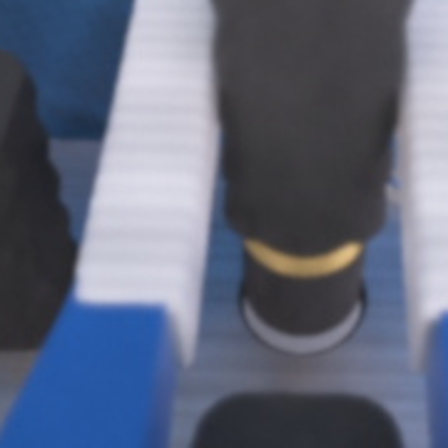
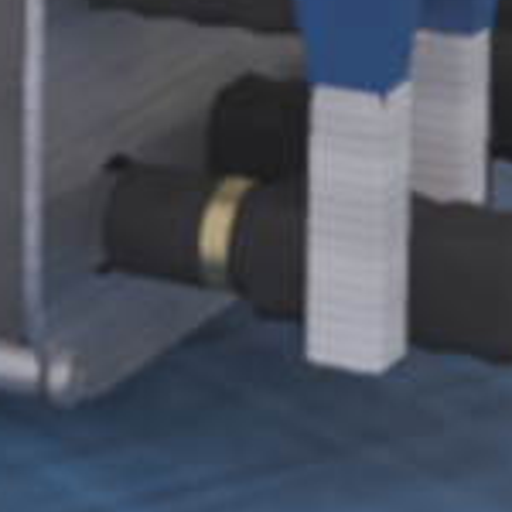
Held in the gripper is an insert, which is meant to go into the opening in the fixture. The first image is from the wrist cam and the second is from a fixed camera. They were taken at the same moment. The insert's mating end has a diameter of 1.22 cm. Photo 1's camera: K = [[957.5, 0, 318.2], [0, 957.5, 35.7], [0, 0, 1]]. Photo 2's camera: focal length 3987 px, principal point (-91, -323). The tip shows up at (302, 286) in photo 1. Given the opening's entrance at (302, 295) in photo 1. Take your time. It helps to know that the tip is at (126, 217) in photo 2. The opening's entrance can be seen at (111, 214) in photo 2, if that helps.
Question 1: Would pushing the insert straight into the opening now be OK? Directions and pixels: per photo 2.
Yes. It's lined up and straight, so slide it straight in.
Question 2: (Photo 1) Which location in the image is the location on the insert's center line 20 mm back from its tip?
(306, 165)
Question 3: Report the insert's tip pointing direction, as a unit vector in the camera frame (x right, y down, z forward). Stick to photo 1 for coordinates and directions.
[-0.03, 0.72, 0.70]
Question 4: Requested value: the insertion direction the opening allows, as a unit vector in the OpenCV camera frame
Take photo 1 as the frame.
[-0.02, 0.72, 0.70]
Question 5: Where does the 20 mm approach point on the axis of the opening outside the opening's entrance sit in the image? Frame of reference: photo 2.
(280, 244)
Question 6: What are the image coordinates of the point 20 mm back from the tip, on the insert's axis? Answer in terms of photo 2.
(295, 248)
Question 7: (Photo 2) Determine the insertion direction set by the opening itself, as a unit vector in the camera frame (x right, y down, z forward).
[-0.87, -0.09, 0.48]
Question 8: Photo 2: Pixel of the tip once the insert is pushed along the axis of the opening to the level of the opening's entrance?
(111, 214)
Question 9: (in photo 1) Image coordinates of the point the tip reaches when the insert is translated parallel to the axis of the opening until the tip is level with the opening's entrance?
(302, 295)
